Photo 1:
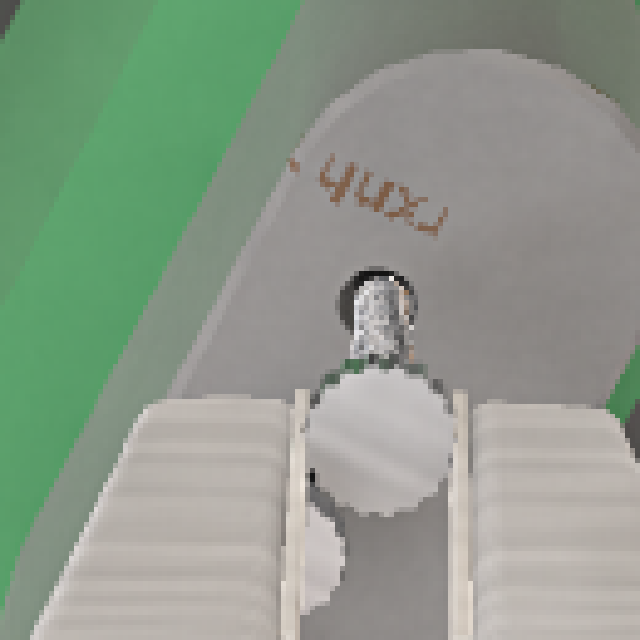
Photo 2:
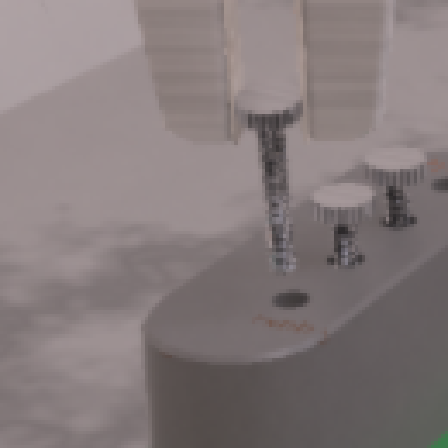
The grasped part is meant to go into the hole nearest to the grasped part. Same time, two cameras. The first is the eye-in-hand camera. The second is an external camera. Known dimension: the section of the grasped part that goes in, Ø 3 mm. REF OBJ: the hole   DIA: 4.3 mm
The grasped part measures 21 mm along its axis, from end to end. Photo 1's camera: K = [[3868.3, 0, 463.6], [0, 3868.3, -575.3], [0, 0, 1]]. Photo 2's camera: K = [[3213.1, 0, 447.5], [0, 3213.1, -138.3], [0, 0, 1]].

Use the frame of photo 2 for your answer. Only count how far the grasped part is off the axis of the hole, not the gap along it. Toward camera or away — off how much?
2.5 mm toward the camera.

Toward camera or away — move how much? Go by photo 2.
2.5 mm away from the camera.

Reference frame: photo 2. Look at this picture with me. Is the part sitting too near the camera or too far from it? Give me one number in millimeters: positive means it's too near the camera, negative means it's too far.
+2.5 mm

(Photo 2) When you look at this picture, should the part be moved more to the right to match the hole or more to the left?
right

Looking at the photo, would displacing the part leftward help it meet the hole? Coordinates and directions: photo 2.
No

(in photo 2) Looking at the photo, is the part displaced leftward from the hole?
Yes

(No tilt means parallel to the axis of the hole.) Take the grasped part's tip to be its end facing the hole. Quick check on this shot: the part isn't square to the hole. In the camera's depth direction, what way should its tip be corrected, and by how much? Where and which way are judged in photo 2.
Toward the camera, 8°

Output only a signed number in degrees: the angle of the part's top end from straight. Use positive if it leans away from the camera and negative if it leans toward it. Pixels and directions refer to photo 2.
-8

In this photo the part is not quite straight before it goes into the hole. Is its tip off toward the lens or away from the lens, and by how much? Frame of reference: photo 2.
Away from the lens, 8°
